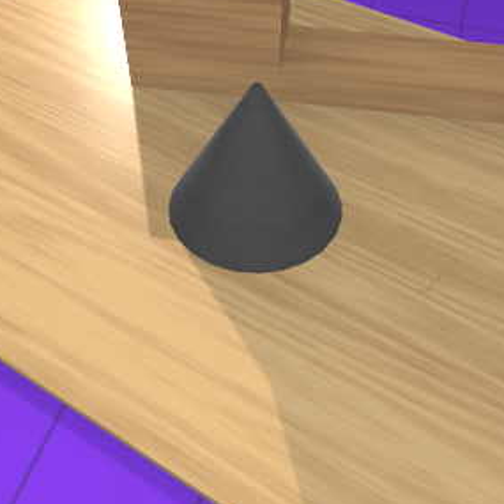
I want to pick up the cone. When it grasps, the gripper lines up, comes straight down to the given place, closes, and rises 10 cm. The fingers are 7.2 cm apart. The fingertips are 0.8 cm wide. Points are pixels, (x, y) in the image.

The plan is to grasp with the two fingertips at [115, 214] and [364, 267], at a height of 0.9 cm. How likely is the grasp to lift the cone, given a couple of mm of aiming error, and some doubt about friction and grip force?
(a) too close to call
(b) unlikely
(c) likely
b
